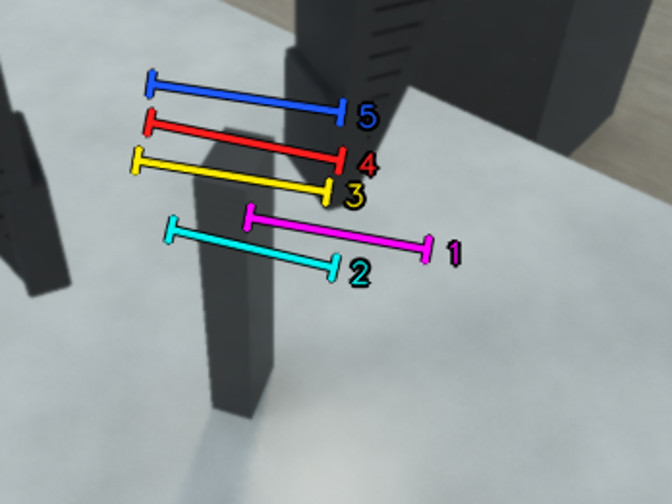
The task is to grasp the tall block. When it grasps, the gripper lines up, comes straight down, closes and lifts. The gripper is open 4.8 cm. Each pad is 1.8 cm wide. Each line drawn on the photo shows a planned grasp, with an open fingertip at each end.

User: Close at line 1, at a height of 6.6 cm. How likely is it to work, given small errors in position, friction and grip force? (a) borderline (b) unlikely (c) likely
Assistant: b
